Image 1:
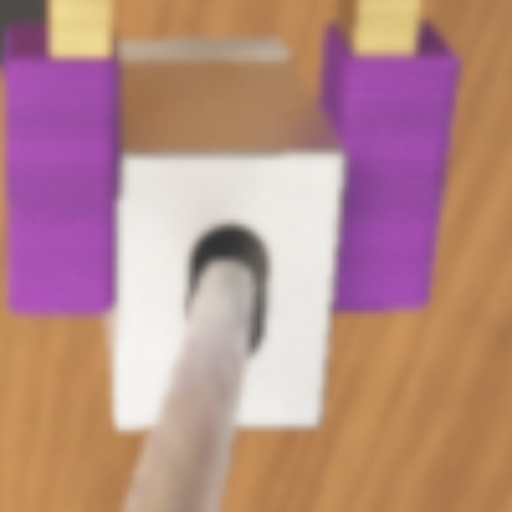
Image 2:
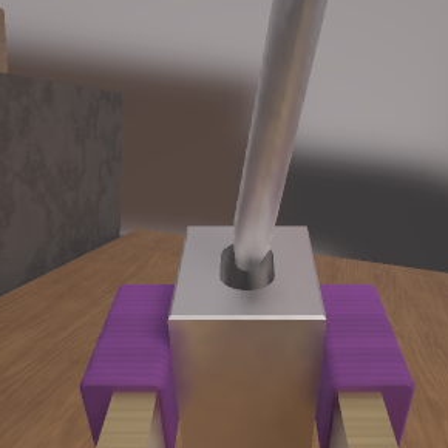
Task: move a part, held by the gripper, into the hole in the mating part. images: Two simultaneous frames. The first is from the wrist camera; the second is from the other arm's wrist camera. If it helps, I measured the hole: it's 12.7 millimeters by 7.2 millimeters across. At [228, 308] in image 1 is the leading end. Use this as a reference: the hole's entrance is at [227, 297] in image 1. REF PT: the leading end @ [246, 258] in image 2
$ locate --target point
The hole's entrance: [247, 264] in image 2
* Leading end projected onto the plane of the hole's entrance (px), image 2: [246, 261]

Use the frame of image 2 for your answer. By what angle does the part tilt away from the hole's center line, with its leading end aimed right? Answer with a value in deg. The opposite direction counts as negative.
-10
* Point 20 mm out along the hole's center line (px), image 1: [252, 384]
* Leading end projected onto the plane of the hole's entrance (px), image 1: [227, 306]
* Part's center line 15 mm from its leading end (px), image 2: [268, 151]

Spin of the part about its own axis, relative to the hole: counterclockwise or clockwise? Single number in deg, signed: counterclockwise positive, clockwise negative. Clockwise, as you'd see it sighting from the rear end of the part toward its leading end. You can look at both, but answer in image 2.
0

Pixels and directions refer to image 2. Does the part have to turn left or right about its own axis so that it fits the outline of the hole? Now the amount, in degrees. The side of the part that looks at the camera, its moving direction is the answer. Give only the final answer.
0 degrees
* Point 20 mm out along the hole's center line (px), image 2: [247, 107]
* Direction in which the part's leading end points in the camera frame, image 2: [-0.17, 0.75, 0.64]
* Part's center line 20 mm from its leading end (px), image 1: [209, 380]

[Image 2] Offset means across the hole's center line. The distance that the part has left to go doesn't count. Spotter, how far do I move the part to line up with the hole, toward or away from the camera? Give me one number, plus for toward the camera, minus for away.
+1 mm

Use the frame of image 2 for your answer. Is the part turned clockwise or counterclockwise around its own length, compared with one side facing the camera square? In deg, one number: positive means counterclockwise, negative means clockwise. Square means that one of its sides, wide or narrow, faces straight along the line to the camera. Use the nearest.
6
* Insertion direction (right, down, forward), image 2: [0.00, 0.80, 0.60]

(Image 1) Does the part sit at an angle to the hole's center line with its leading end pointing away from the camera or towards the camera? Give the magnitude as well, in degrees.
6 degrees away

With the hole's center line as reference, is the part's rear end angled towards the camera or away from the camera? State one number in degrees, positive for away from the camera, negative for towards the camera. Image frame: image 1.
-6
